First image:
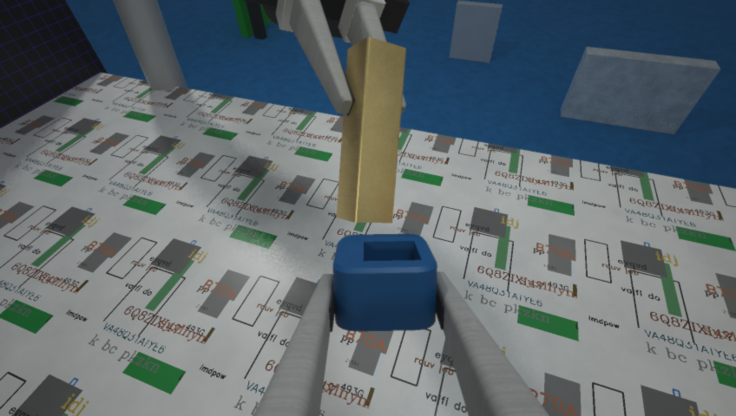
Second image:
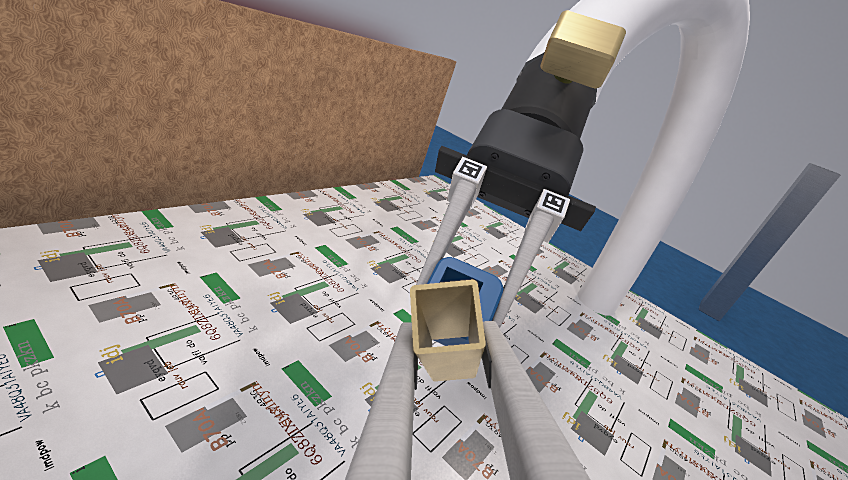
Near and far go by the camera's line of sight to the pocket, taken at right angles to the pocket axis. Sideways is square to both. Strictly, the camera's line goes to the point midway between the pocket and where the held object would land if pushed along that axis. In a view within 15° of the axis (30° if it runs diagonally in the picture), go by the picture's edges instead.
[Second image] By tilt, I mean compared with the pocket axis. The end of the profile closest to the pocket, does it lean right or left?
It leans right.
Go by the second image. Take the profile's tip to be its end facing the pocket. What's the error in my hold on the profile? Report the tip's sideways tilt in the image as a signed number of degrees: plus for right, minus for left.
6°
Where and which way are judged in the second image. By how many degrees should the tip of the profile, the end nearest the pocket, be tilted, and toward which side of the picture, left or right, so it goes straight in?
6° to the left
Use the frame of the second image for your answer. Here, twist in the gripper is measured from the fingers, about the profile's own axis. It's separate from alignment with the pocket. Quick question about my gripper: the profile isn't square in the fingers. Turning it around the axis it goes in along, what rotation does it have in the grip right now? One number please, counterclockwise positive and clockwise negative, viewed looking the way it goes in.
4°
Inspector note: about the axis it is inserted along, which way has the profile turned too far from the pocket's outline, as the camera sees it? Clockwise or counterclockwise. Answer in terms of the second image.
counterclockwise
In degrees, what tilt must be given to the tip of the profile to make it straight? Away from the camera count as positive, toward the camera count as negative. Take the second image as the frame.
-10°
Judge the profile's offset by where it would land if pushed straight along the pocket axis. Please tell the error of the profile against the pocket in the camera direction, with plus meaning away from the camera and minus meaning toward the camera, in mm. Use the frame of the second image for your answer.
-33.0 mm
